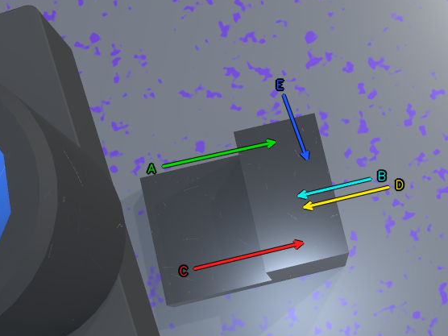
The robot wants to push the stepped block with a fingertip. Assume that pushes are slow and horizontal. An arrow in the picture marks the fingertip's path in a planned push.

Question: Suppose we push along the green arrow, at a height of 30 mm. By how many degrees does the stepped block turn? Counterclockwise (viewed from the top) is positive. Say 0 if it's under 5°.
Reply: -25
